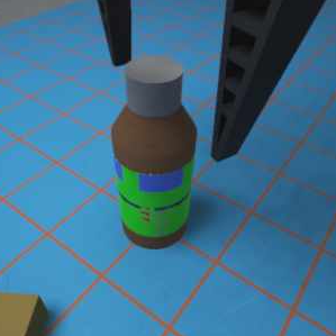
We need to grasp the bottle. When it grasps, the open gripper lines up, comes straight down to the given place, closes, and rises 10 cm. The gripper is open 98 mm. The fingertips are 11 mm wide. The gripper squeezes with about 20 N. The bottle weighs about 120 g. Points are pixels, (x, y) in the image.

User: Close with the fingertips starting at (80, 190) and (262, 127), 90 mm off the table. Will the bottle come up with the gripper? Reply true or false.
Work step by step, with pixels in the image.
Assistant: Way in: clear.
Between the pads: nothing. They close 8 mm to the side of it.
Answer: false
